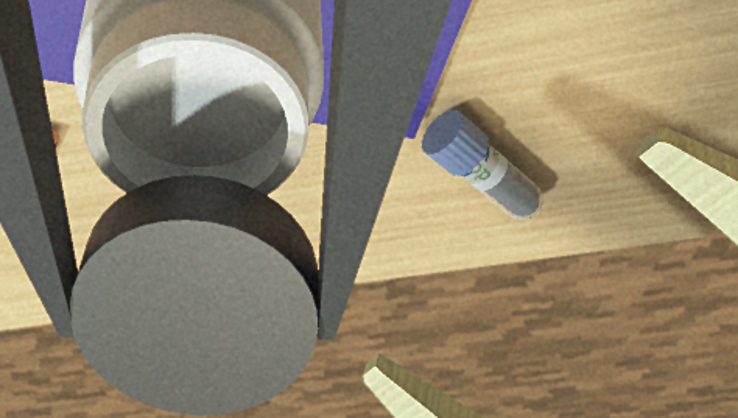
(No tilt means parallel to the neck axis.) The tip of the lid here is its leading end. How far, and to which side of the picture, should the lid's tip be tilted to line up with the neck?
3° to the left

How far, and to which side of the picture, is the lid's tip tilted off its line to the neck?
3° to the right

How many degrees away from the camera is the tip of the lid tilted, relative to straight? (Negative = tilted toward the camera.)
10°

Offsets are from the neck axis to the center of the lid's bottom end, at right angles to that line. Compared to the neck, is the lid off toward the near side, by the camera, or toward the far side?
Toward the far side, 26.5 mm.

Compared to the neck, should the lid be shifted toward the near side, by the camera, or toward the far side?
Toward the near side, 26.5 mm.

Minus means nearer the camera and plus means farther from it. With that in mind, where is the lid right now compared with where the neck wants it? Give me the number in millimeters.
+26.5 mm

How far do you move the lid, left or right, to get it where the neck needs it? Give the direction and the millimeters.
2.6 mm left
